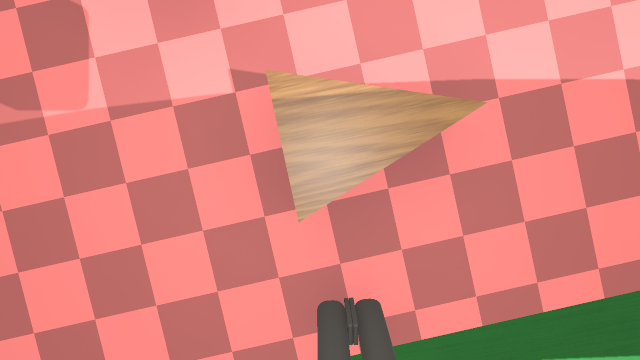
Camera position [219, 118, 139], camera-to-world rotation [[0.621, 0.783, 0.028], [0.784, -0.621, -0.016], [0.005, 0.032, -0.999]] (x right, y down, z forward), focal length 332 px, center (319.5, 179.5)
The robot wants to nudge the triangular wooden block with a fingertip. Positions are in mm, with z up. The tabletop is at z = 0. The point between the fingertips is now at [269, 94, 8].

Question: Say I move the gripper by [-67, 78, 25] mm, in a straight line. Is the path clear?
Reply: No.
